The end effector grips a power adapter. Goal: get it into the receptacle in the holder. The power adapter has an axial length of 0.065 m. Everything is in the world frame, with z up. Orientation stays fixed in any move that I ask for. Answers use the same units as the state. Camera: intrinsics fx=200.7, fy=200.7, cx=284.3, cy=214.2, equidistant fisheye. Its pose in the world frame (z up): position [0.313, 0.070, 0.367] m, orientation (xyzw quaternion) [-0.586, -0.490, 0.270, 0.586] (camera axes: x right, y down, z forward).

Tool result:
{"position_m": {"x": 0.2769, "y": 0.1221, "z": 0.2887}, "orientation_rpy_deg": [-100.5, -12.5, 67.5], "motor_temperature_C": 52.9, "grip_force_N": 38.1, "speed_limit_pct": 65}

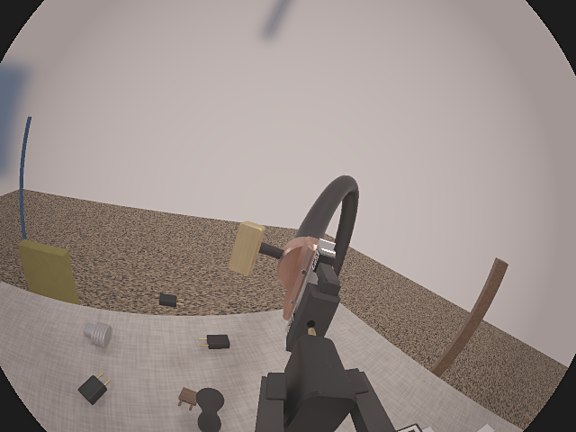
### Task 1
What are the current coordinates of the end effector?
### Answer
{"x": 0.2769, "y": 0.1221, "z": 0.2887}
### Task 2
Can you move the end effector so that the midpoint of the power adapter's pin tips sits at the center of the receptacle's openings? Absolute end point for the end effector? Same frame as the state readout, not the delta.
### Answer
{"x": 0.2687, "y": 0.1272, "z": 0.2868}
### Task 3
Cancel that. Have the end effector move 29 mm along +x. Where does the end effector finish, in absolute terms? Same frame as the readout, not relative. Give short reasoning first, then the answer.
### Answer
Now at {"x": 0.2769, "y": 0.1221, "z": 0.2887}
Move by {"x": 0.0290, "y": 0.0000, "z": 0.0000}
x: 0.2769 + 0.0290 = 0.3059
y: 0.1221 + 0.0000 = 0.1221
z: 0.2887 + 0.0000 = 0.2887
Final answer: {"x": 0.3059, "y": 0.1221, "z": 0.2887}
